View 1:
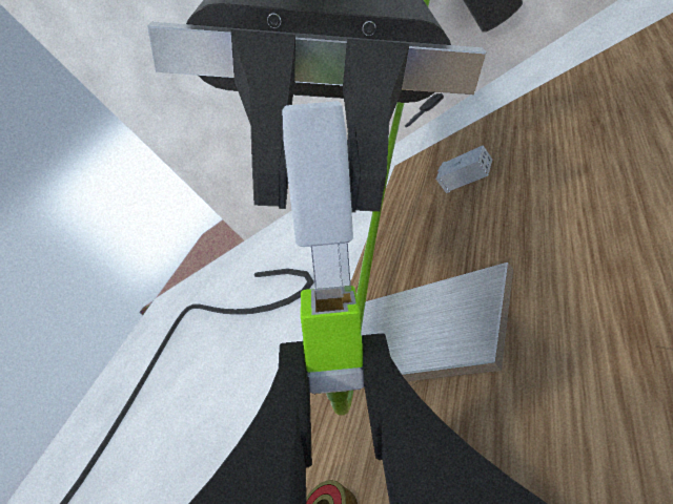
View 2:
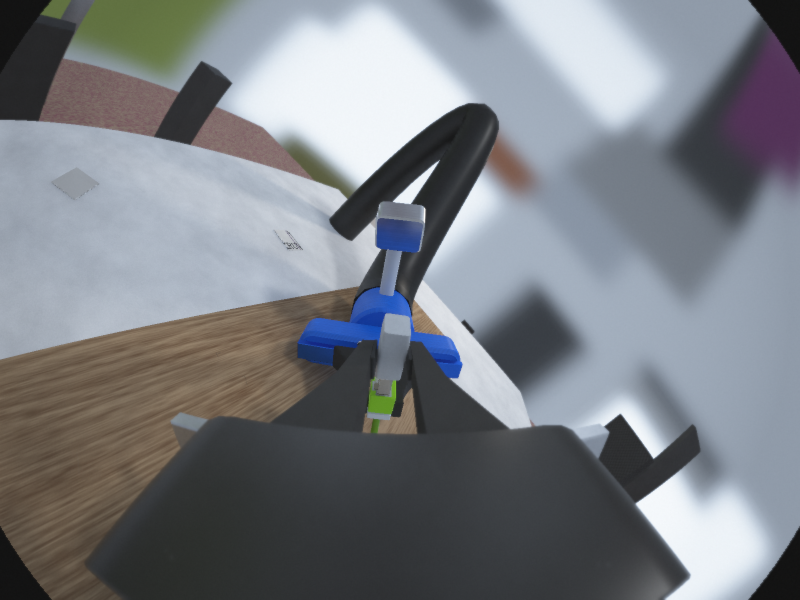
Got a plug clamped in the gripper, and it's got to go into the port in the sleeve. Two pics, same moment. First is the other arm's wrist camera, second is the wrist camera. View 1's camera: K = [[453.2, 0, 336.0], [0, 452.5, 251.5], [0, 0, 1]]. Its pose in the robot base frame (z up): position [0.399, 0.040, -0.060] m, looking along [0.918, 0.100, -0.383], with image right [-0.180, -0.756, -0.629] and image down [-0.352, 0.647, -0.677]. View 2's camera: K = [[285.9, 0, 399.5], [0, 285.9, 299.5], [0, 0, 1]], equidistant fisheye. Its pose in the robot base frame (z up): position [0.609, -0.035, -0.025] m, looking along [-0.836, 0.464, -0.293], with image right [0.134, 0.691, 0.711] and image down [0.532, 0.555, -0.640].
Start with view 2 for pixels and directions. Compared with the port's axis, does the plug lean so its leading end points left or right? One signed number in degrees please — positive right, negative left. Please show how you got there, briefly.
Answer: Leading end at (383,386)
30 mm back along its center line: (392,347)
If it were straight, that would be at (392,347)
The difference has a component of 0.0 px right
At about 2.0 px/mm, that's 0.0 / 2.0 = 0.0 mm
Its tail end leans asin(0.0 / 30) = 0° that way
Answer: 0
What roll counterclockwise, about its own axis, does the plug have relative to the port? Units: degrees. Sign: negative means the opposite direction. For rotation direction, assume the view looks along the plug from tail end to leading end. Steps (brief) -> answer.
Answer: Across its leading end, its midline runs from (376,385) to (391,387)
Matched to the port, that would run from (376,385) to (391,387)
So it's rolled about 0°
Answer: 0
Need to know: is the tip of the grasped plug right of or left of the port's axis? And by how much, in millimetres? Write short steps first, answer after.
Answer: Leading end at (383,386), port at (383,387)
Gap along the axis ≈ 2.2 mm
Pushed straight in, it lands at (383,389)
Its miss has a component of 0.1 px left
Scale that way ≈ 1.74 px/mm
Offset = 0.1 / 1.74 = 0.1 mm
Answer: left, 0.1 mm
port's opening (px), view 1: (328,299)
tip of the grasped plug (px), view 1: (328,288)
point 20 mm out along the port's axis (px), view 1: (321,225)
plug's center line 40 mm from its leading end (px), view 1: (314,128)
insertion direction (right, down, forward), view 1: [0.08, 0.93, 0.37]
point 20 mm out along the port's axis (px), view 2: (389,362)
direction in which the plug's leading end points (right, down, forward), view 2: [-0.18, 0.84, 0.51]
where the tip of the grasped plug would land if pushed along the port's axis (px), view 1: (329,296)
